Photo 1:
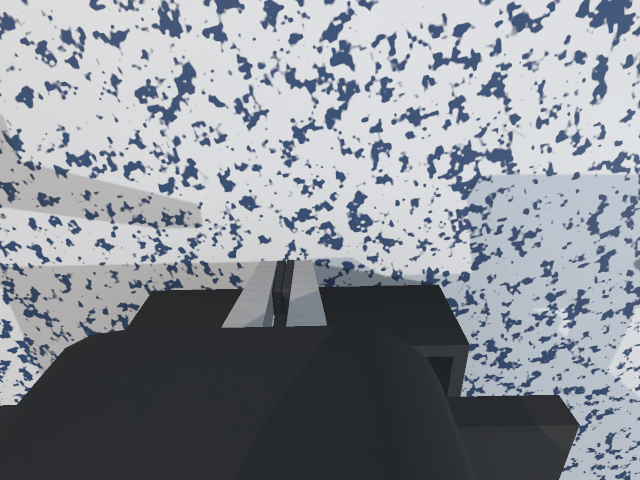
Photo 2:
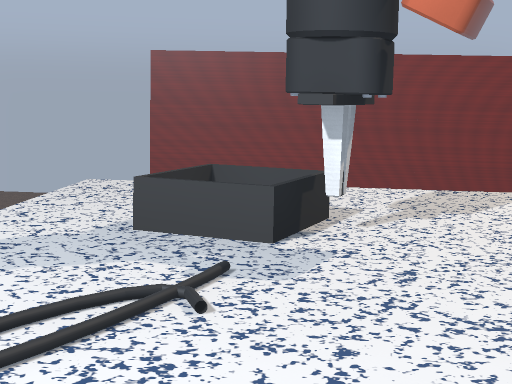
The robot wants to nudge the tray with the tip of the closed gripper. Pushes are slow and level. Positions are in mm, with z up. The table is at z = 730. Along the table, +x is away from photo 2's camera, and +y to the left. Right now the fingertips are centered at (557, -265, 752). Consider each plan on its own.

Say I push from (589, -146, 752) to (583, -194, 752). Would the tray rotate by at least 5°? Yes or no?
No

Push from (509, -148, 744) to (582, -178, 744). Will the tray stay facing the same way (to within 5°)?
No

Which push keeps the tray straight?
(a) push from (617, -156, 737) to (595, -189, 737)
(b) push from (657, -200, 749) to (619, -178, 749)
(a)
